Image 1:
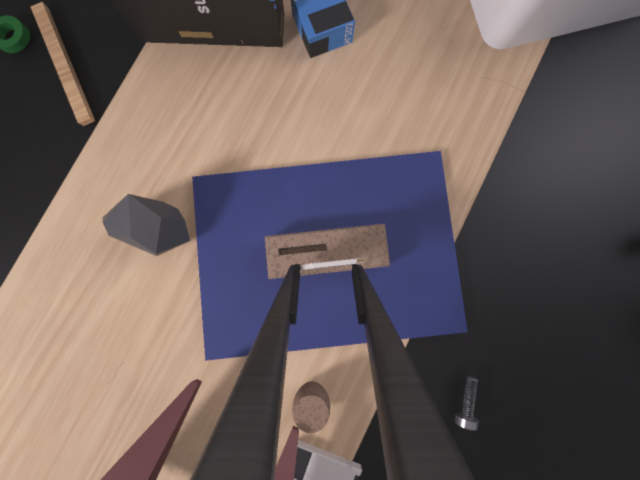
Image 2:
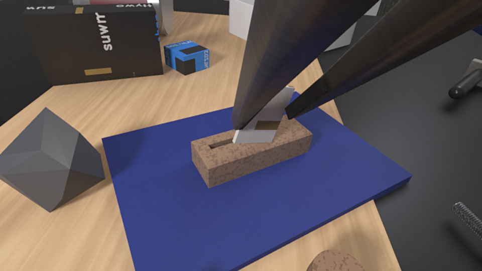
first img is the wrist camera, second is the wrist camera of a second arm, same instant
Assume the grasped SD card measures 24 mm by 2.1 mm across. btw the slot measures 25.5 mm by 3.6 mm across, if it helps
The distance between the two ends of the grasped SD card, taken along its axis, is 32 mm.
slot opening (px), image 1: (302, 249)
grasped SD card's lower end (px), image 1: (317, 266)
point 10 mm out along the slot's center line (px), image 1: (301, 248)
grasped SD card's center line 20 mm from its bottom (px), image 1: (329, 264)
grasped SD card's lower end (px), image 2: (252, 141)
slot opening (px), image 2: (231, 140)
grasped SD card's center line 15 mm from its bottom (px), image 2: (262, 116)
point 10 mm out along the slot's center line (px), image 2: (232, 125)
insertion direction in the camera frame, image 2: [-0.06, 0.79, 0.61]
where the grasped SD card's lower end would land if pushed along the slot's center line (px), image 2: (252, 147)
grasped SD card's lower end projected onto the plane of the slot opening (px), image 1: (317, 266)
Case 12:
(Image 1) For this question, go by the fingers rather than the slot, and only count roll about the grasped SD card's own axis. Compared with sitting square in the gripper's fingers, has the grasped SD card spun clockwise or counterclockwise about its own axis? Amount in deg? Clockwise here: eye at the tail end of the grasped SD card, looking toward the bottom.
7° counterclockwise
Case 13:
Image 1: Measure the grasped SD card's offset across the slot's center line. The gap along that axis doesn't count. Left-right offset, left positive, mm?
-7.9 mm
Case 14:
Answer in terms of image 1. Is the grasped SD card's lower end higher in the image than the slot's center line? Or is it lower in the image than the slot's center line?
lower
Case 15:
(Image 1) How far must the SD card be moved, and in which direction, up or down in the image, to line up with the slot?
9.0 mm up
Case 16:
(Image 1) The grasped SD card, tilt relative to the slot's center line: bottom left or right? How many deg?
17° left
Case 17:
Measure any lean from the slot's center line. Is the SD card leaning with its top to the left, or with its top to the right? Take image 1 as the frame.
Top to the right
